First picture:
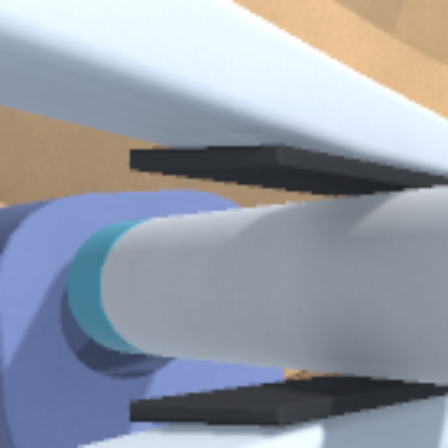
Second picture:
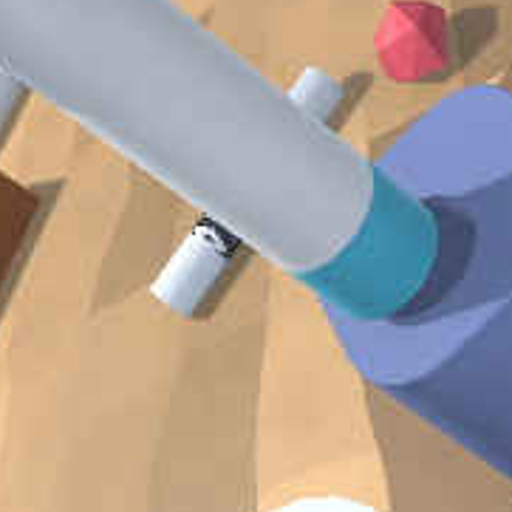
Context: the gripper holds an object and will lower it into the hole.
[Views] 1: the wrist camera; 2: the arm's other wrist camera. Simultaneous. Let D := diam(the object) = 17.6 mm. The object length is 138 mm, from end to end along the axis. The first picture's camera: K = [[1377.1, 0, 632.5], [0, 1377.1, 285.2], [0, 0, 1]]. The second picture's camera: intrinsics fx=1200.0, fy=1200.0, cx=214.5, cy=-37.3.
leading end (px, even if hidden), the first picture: [132, 286]
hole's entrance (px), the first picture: [128, 312]
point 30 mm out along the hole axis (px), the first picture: [218, 316]
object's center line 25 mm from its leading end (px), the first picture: [206, 286]
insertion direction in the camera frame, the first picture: [-0.64, 0.00, 0.77]
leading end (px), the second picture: [389, 262]
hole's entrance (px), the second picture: [420, 254]
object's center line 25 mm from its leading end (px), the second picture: [260, 164]
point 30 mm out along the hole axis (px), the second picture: [267, 133]
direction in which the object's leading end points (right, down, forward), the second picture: [0.70, 0.59, 0.41]
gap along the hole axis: 3 mm
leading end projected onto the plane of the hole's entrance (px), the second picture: [402, 273]
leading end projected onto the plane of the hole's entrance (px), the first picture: [125, 286]
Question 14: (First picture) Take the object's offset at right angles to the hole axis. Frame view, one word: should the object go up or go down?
down
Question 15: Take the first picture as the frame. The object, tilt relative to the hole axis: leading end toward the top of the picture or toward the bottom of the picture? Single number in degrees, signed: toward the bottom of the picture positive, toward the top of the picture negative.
0
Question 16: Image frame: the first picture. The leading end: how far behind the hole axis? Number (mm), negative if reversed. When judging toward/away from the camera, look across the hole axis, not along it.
-1
